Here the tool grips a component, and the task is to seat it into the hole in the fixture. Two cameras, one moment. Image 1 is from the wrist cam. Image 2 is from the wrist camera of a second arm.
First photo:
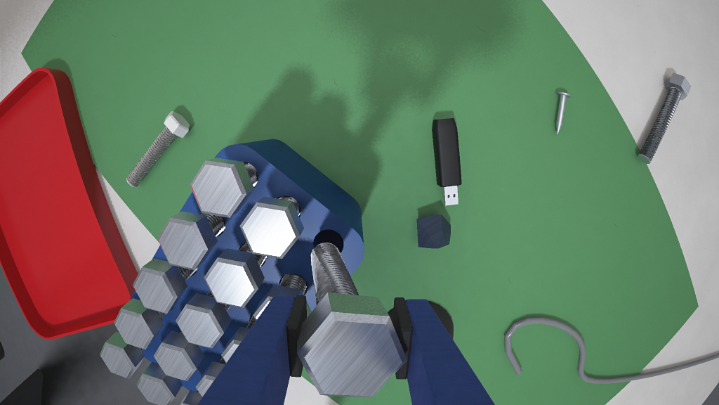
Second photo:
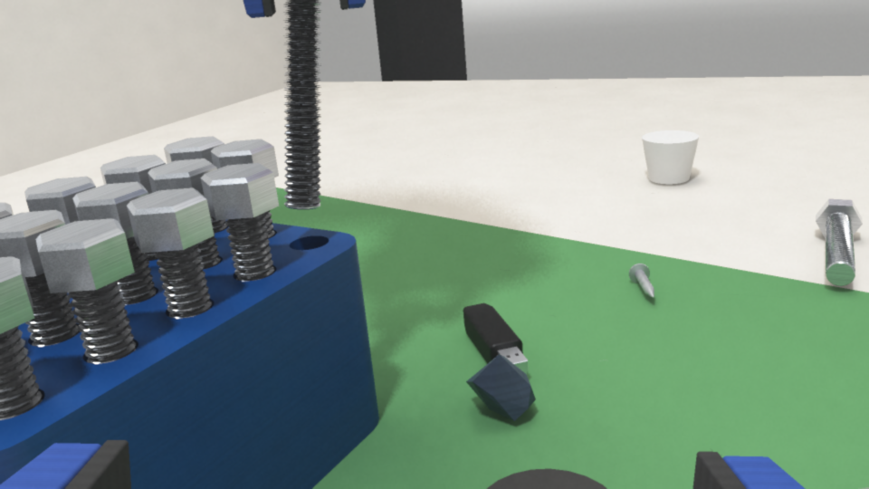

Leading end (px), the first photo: (325, 256)
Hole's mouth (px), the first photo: (328, 244)
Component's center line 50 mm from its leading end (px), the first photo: (338, 303)
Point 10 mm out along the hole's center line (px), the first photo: (326, 251)
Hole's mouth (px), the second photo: (309, 242)
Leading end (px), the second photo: (302, 206)
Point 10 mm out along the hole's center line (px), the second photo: (304, 214)
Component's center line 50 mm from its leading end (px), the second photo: (302, 48)
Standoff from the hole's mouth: 13 mm
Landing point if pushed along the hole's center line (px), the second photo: (308, 243)
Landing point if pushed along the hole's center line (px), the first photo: (328, 245)
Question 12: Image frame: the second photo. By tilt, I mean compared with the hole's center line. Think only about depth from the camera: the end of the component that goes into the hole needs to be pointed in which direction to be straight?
Away from the camera
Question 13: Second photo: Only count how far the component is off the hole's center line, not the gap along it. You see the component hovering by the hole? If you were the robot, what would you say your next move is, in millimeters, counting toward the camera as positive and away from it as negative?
-1 mm
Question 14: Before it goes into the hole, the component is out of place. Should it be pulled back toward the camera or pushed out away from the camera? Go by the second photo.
Pushed out
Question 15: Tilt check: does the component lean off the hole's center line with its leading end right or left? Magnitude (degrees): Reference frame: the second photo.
Left, 8 degrees
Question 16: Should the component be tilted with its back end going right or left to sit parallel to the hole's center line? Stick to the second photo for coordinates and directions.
Left
